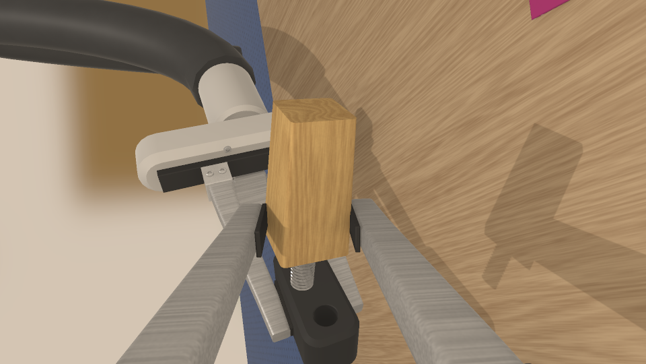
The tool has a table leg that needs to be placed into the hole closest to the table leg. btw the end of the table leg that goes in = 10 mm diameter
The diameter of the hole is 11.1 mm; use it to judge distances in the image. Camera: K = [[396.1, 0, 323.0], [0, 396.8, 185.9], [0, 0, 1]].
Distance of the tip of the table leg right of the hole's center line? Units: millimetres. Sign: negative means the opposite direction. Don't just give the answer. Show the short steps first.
Tip at (301, 282), hole at (325, 315)
Gap along the axis ≈ 20.9 mm
Pushed straight in, it lands at (303, 312)
Its miss has a component of 21.8 px left
Scale that way ≈ 2.22 px/mm
Offset = 21.8 / 2.22 = 9.8 mm
Answer: -9.8
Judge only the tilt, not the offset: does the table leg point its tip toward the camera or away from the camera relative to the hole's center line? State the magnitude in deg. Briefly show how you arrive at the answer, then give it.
If it were straight, the table leg would be seen about 39° from end-on
It's seen about 47° from end-on
Its tail end leans 47 - 39 = 8° away from the camera, so its tip points toward the camera
Answer: 8° toward
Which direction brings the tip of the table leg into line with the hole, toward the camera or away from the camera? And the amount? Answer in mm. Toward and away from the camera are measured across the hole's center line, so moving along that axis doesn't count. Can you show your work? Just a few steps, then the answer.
Tip at (301, 282), hole at (325, 315)
Gap along the axis ≈ 20.9 mm
Pushed straight in, it lands at (303, 312)
Its miss has a component of 3.2 px away from the camera
Scale that way ≈ 1.92 px/mm
Offset = 3.2 / 1.92 = 1.7 mm
Answer: 1.7 mm toward
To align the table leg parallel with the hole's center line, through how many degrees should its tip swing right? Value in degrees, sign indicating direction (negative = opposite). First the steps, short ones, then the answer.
Tip at (301, 282)
50 mm back along its center line: (308, 177)
If it were straight, that would be at (296, 188)
The difference has a component of 13.0 px right
At about 2.86 px/mm, that's 13.0 / 2.86 = 4.5 mm
Its tail end leans asin(4.5 / 50) = 5° that way, so its tip points left
Answer: 5
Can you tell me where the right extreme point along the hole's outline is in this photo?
(338, 314)
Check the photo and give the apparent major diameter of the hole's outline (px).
25
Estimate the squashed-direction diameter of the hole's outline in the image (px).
21
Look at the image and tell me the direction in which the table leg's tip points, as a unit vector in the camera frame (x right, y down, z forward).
[-0.08, 0.87, 0.49]
